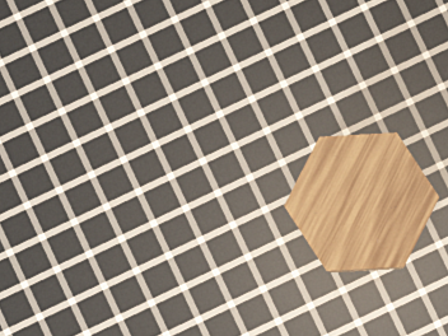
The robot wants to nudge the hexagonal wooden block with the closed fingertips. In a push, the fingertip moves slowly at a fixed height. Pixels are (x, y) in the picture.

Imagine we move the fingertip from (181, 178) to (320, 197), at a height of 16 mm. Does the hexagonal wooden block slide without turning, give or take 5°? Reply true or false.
true
